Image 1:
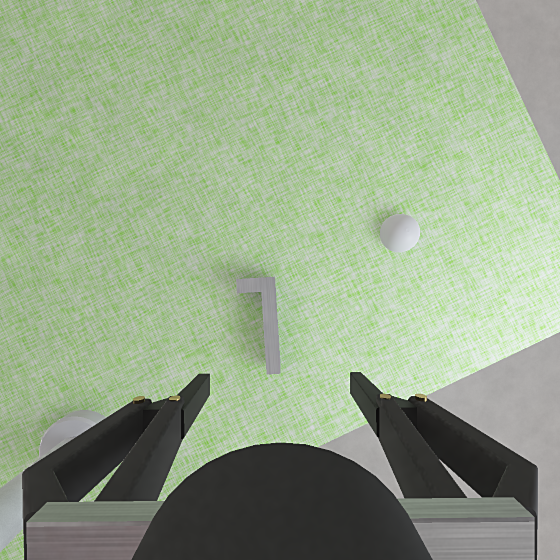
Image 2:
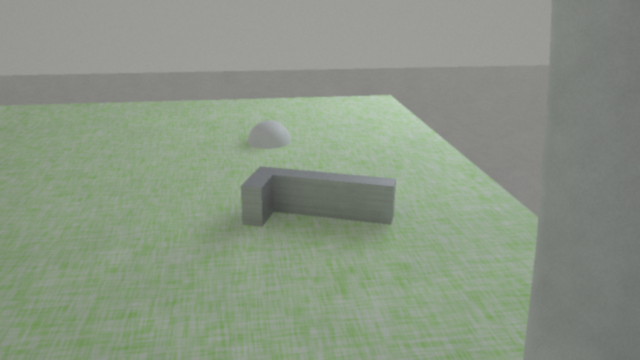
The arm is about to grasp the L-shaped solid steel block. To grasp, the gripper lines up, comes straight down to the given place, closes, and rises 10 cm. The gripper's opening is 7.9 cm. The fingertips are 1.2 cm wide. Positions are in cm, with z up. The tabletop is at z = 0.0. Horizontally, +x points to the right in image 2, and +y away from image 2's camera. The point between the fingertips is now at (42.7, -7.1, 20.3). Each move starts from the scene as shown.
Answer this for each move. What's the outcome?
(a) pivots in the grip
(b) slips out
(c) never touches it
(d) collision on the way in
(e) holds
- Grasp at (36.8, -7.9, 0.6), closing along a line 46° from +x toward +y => b
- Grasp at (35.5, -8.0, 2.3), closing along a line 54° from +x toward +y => b
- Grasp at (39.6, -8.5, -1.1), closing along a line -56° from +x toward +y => d
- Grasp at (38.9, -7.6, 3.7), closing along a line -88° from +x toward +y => c
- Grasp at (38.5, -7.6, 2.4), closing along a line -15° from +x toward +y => d
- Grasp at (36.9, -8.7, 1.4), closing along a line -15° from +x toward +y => e
